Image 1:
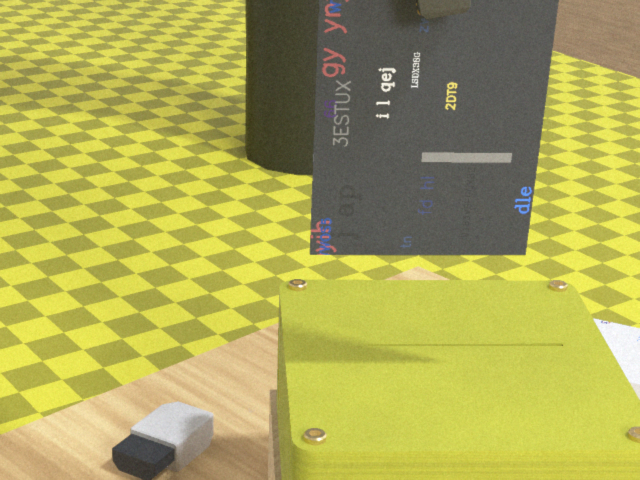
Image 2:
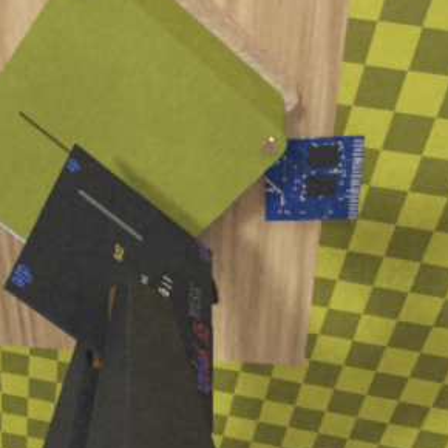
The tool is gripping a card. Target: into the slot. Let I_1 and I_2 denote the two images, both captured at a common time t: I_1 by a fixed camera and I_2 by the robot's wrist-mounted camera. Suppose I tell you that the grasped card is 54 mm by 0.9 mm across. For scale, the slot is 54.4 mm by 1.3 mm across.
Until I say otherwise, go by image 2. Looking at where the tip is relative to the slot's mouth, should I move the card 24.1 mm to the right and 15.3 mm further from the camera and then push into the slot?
Not yet. That move goes the wrong way. Swing the card's tail end 5° further from the camera, pivoting on its tip. Shift the card 24.1 mm to the left and 15.3 mm further from the camera. Then slide it straight in.
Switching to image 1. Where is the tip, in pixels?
(418, 254)
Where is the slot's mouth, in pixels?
(465, 344)
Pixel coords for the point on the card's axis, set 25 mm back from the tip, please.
(425, 163)
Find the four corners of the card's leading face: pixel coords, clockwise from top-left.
(315, 253), (519, 254), (520, 255), (315, 255)
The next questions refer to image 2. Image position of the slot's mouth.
(81, 161)
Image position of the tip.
(144, 199)
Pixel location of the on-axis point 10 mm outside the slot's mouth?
(75, 173)
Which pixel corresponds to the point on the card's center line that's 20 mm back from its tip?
(139, 227)
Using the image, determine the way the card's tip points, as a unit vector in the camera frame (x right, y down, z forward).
[0.13, -0.52, 0.84]
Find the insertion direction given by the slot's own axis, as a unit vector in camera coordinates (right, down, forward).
[0.19, -0.57, 0.80]
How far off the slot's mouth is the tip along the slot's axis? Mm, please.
36.8 mm
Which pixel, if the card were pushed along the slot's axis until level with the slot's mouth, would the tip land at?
(159, 151)
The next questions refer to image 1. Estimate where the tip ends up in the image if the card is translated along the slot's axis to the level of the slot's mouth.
(409, 384)
